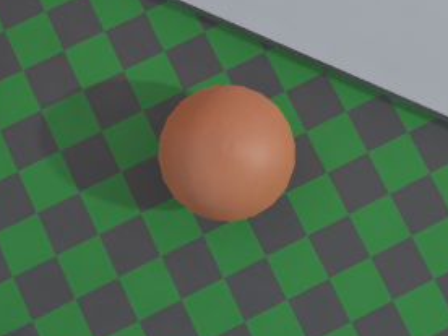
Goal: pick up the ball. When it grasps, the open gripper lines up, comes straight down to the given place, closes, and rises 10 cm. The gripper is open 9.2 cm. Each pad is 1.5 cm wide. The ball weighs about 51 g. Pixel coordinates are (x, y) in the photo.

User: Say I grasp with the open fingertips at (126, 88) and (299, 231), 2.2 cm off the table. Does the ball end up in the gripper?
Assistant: Yes
